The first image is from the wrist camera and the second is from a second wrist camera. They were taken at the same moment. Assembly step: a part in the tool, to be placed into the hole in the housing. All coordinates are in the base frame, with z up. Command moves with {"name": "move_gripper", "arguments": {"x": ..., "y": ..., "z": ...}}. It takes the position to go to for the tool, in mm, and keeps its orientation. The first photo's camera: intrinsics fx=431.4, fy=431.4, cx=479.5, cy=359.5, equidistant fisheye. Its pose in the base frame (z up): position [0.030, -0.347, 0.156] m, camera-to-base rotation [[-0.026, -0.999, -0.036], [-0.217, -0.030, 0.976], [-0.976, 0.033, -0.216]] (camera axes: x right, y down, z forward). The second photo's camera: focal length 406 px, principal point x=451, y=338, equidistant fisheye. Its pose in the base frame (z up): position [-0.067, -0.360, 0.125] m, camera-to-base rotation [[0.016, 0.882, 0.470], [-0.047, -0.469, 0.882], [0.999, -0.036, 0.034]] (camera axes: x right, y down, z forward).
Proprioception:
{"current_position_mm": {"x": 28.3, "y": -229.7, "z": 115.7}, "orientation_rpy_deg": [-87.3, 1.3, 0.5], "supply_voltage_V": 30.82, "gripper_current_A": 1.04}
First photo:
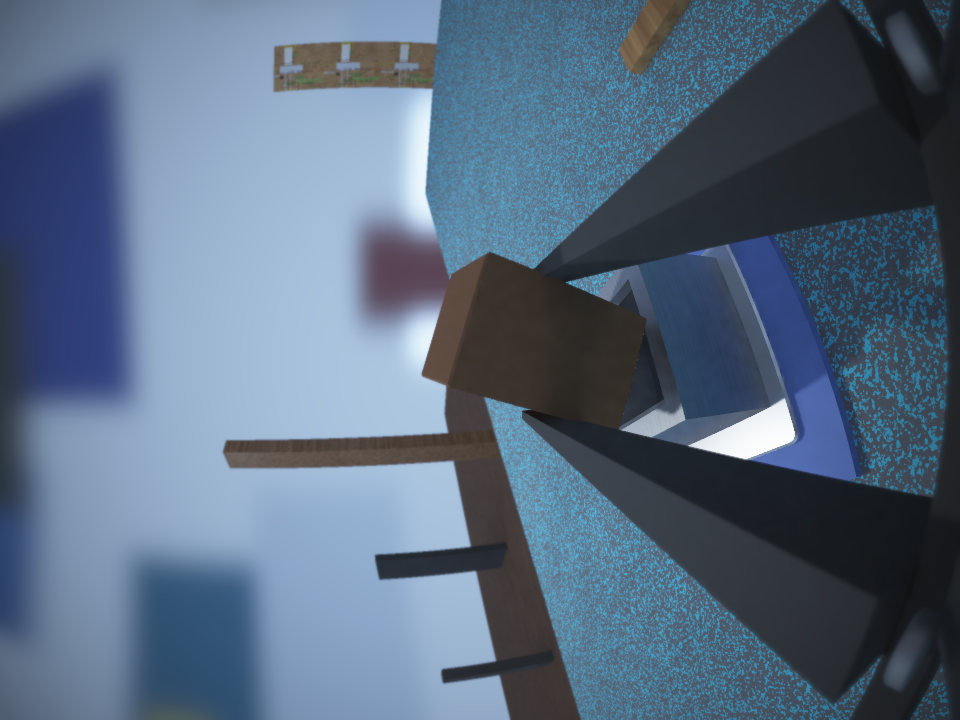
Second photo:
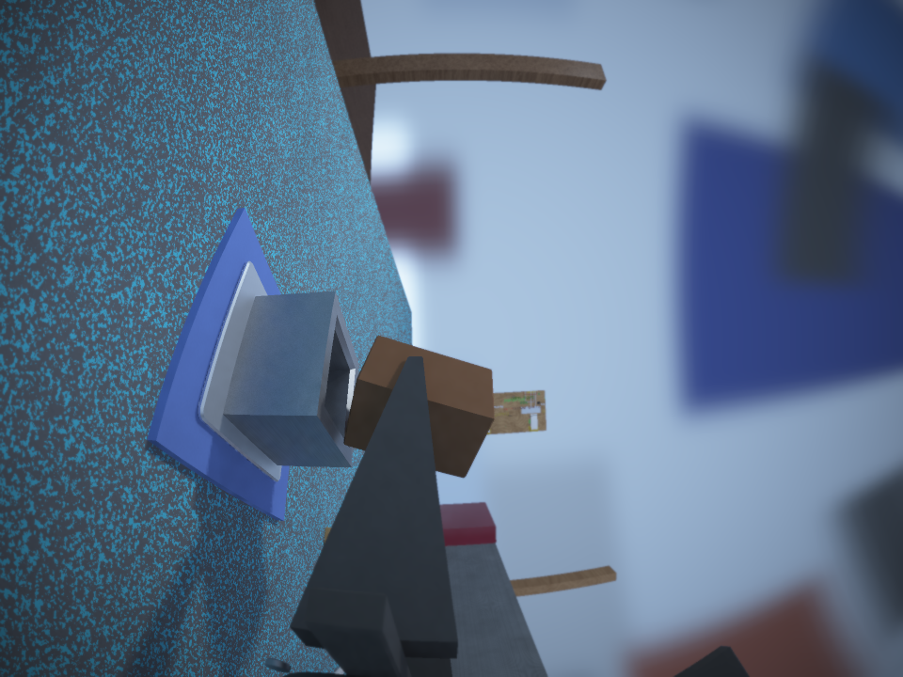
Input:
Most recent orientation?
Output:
[-87.3, 1.3, 0.5]
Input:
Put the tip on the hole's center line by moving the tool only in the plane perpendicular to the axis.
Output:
{"name": "move_gripper", "arguments": {"x": 29.8, "y": -224.5, "z": 115.7}}
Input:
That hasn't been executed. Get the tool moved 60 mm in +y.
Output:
{"name": "move_gripper", "arguments": {"x": 28.3, "y": -169.7, "z": 115.7}}
